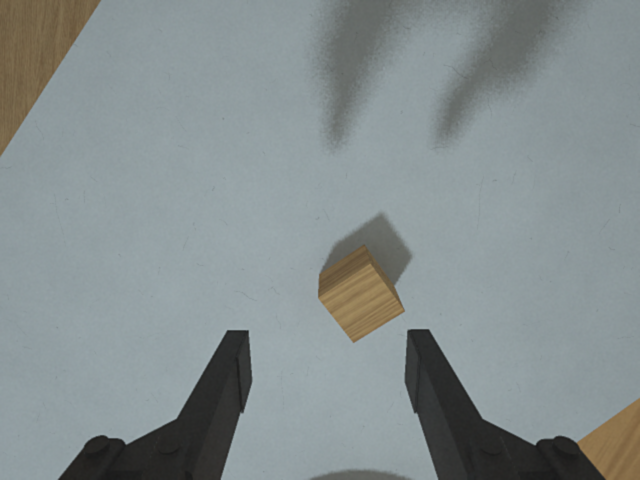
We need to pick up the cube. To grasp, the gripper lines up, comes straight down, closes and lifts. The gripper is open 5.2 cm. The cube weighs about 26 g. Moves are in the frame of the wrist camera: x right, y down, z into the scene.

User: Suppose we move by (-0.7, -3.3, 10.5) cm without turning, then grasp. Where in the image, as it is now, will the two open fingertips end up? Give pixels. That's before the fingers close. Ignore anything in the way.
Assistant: (270, 250) and (355, 249)

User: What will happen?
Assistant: A finger hits the cube on the way in.
